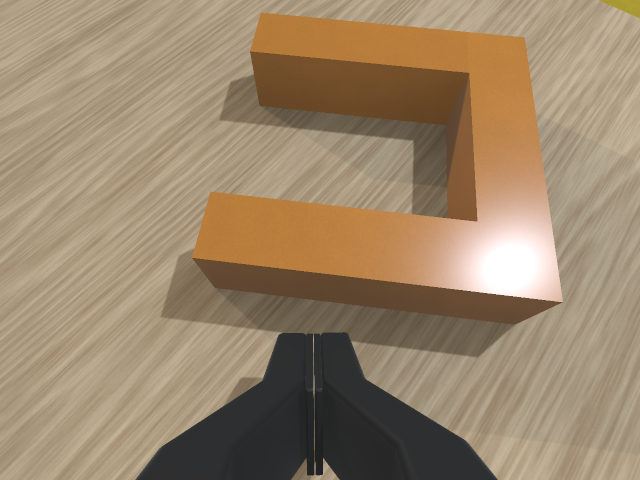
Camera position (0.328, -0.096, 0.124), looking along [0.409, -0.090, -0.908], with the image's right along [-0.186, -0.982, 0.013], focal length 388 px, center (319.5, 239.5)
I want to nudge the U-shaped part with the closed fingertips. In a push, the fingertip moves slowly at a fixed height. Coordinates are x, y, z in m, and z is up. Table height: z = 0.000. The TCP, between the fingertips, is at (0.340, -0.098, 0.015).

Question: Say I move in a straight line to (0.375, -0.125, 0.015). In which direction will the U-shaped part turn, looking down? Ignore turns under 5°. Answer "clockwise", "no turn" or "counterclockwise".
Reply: no turn
